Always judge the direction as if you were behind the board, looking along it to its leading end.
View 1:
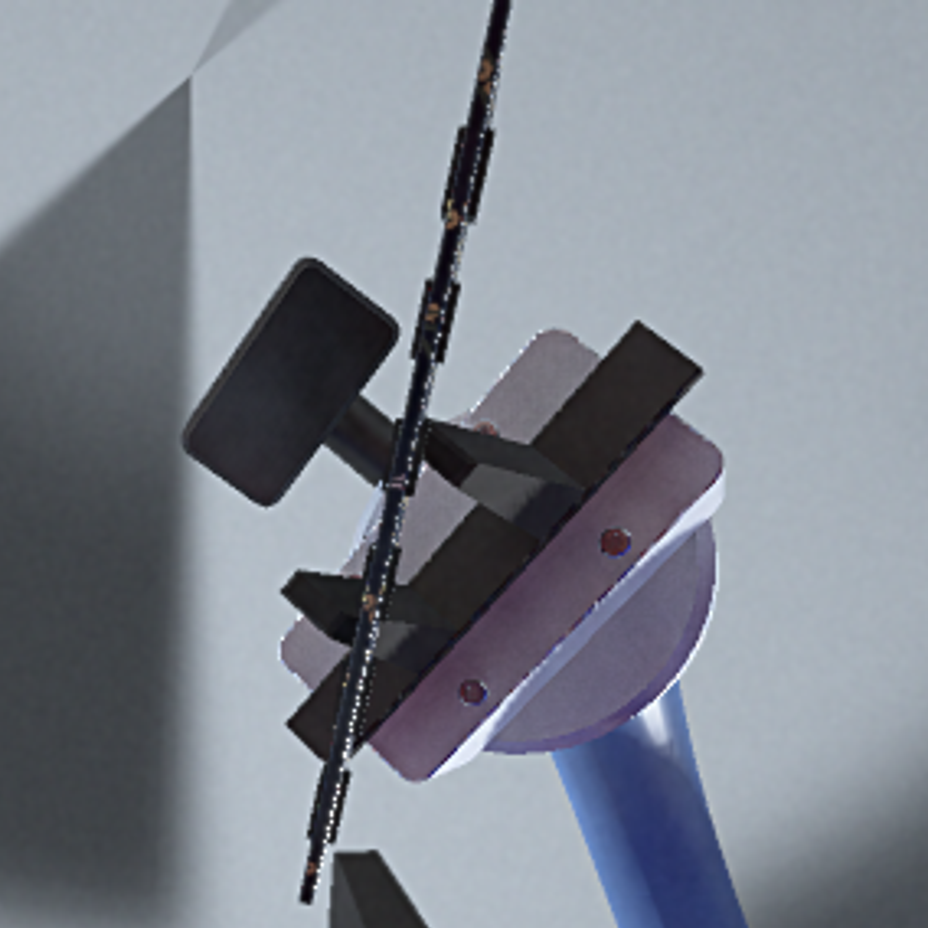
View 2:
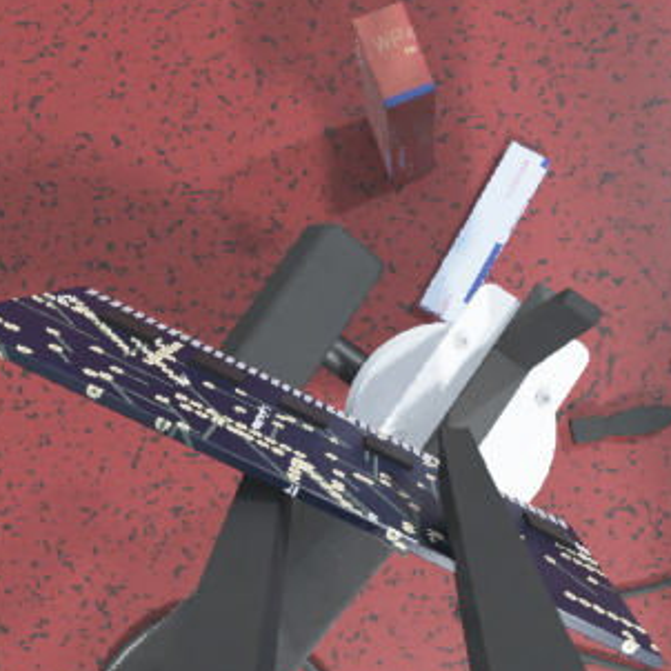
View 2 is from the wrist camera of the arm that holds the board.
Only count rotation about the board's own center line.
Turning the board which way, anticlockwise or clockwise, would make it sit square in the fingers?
Anticlockwise
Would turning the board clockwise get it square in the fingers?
No
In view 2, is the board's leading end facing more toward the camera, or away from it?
Away
